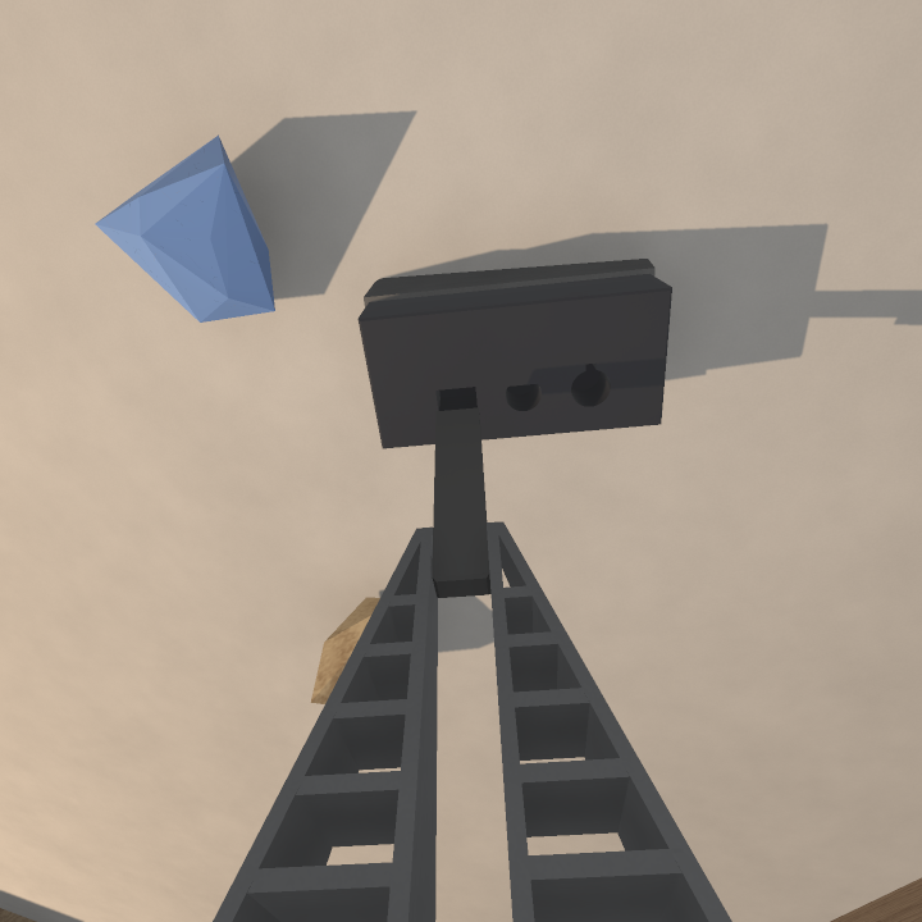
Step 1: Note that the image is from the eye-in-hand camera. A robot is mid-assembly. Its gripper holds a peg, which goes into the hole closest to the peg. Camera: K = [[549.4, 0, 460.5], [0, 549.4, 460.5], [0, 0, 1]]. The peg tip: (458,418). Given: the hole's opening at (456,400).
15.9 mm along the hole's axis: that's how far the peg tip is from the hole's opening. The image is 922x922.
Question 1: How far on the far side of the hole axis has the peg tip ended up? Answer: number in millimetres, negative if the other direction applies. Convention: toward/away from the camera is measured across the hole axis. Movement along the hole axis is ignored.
-0.5
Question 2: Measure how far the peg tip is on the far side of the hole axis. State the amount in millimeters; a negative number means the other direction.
-0.5
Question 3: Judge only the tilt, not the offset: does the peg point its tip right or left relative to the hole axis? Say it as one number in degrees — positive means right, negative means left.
-2
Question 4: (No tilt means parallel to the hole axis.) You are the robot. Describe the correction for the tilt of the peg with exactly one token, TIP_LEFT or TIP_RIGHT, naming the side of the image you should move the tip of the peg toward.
TIP_RIGHT
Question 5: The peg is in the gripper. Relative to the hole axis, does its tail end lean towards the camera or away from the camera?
away
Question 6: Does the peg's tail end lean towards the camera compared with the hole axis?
no
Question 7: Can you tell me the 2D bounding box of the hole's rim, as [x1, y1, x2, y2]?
[435, 386, 477, 414]
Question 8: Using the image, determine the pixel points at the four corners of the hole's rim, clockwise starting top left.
(435,390), (475,386), (477,411), (438,414)
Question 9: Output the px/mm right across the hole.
2.9
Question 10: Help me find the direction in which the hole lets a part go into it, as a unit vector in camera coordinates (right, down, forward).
[0.00, -0.48, 0.88]
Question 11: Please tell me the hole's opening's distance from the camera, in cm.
18.9 cm
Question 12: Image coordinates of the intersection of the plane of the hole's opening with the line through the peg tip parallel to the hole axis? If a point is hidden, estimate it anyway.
(459,399)
